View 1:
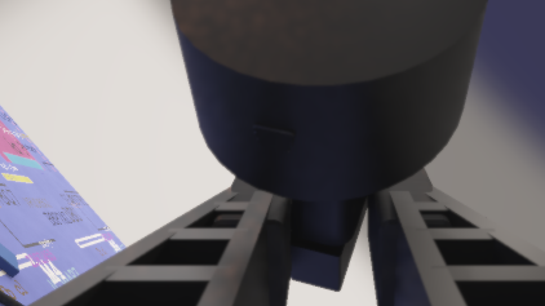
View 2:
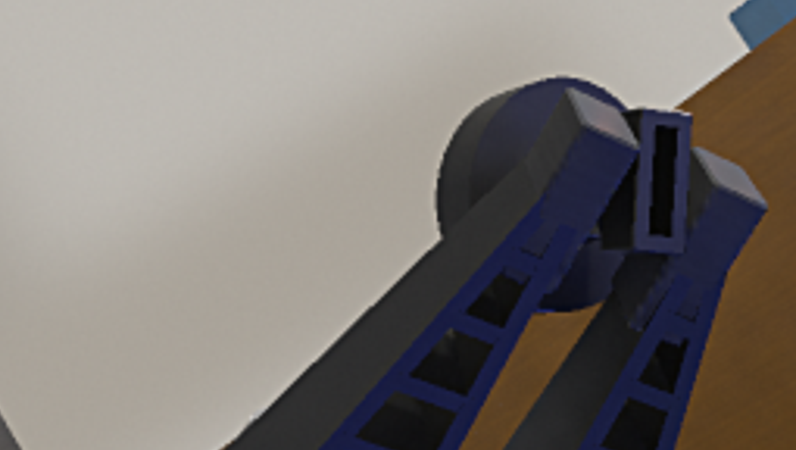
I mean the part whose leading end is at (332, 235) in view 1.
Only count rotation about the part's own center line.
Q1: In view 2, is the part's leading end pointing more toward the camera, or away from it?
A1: toward
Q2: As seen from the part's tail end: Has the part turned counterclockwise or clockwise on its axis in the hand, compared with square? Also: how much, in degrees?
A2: clockwise, 17°
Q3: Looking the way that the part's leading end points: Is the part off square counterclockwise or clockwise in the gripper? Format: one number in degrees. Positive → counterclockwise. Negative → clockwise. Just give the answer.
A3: -17
